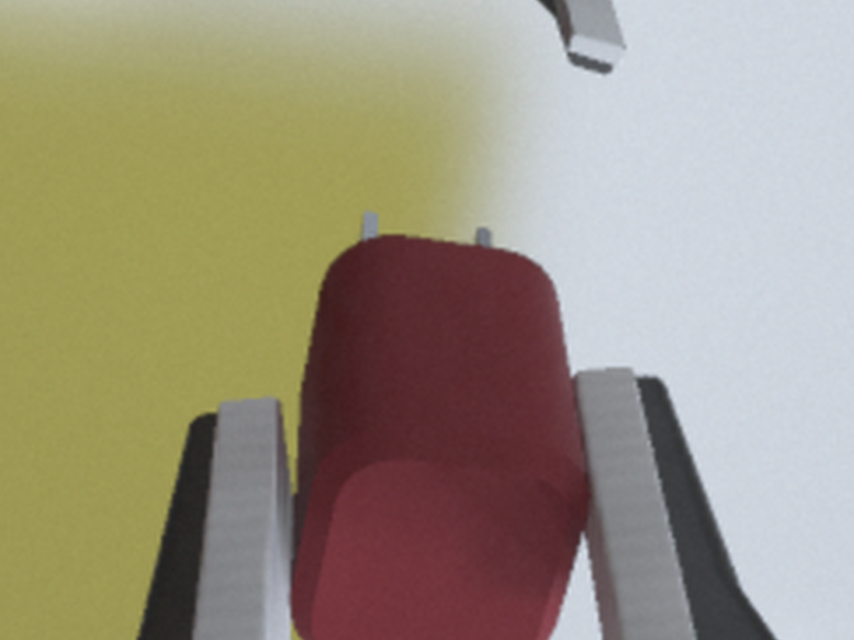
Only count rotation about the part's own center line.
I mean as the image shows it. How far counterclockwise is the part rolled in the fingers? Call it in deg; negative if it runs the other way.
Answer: -15
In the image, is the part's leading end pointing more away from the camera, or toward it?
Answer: Away
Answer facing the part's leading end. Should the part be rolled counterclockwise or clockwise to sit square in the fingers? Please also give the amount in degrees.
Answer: 15° clockwise
